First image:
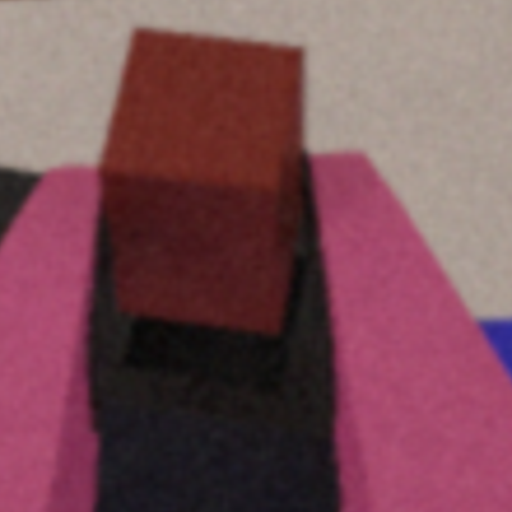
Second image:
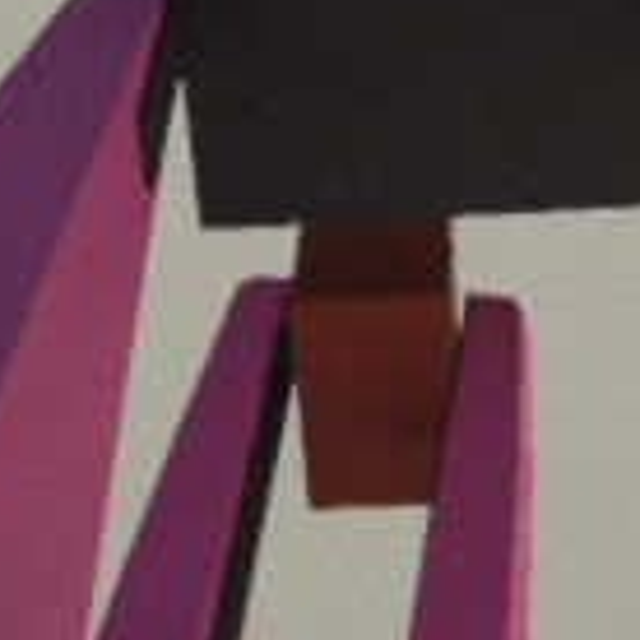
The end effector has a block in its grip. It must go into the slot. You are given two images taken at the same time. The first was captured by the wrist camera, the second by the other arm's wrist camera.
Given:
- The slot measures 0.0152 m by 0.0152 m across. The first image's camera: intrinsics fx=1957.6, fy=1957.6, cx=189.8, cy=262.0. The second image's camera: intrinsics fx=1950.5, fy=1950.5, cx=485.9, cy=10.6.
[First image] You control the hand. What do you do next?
It's lined up and straight, so slide it straight in.
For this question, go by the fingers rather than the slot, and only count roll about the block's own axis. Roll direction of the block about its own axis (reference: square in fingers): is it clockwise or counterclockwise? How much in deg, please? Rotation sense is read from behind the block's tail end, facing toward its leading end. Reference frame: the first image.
Clockwise, 12°
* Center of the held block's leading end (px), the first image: (213, 256)
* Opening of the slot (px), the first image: (216, 310)
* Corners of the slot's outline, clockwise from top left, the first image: (156, 231), (309, 255), (280, 393), (120, 366)
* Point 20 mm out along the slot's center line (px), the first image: (208, 196)
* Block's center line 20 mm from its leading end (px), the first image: (204, 130)
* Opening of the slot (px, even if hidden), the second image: (366, 158)
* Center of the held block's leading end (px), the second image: (372, 253)
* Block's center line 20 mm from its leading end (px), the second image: (386, 430)
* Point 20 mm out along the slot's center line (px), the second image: (380, 343)
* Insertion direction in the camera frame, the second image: [-0.04, -0.90, -0.43]
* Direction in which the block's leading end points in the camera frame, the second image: [-0.04, -0.90, -0.43]
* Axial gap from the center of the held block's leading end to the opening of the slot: 1.00 cm
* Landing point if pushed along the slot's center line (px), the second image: (365, 158)
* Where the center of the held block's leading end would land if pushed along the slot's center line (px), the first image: (217, 310)
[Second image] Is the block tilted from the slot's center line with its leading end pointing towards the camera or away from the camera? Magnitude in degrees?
0°
